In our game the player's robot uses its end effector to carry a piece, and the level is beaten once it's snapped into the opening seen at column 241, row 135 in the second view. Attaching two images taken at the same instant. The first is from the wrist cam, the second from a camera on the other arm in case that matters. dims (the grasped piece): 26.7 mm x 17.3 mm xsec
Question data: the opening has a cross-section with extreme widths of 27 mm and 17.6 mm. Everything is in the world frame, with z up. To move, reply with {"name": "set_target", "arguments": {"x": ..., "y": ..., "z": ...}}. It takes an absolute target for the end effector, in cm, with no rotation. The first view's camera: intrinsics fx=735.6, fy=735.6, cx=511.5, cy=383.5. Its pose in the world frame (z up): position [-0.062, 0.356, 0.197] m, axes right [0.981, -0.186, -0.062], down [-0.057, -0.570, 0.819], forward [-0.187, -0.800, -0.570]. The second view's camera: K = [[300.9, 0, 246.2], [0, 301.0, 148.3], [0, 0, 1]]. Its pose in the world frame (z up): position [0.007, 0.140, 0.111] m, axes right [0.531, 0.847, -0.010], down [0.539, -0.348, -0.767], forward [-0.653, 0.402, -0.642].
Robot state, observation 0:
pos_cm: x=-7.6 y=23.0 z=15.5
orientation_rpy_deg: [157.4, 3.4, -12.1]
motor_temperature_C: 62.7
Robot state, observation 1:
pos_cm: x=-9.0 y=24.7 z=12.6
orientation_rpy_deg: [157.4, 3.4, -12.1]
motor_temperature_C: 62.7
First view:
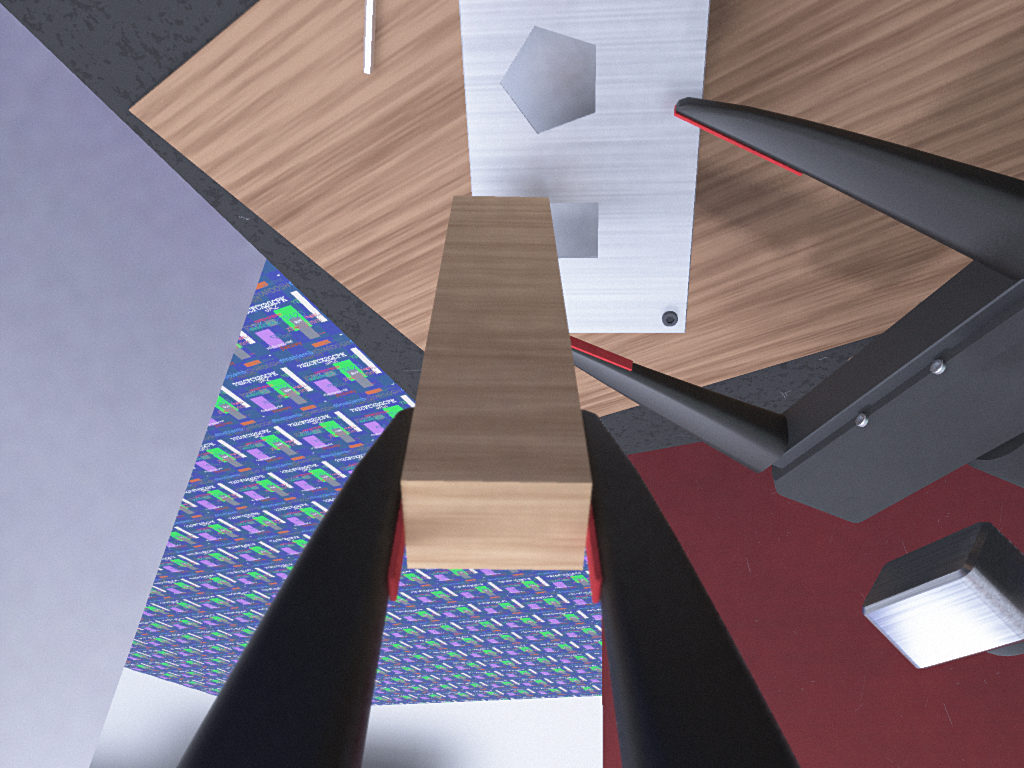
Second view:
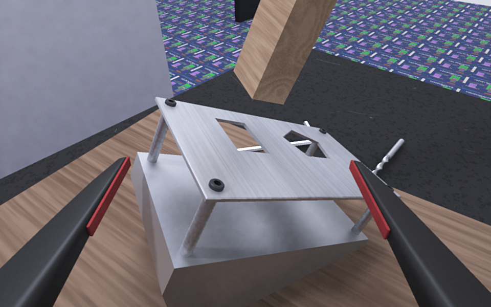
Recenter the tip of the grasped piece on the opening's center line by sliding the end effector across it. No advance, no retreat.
{"name": "set_target", "arguments": {"x": -7.6, "y": 23.9, "z": 12.9}}

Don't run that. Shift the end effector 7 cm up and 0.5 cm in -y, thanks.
{"name": "set_target", "arguments": {"x": -9.0, "y": 24.2, "z": 19.6}}

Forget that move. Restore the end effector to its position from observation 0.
{"name": "set_target", "arguments": {"x": -7.6, "y": 23.0, "z": 15.5}}
